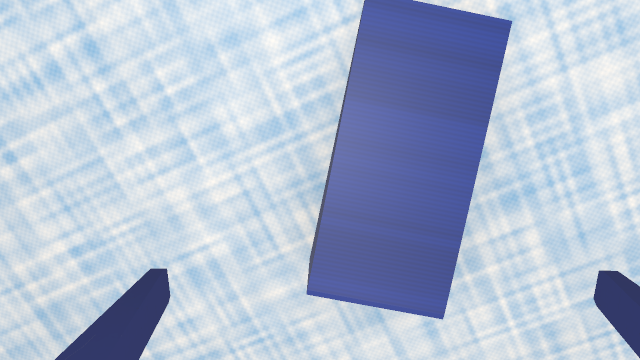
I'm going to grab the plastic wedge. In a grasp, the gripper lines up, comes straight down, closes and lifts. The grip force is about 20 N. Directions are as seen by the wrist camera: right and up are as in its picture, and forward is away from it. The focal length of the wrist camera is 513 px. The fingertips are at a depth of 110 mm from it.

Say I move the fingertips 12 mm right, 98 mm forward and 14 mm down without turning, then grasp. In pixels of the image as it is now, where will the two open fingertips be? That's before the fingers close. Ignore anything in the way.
(269, 269) and (495, 270)

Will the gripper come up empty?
No.
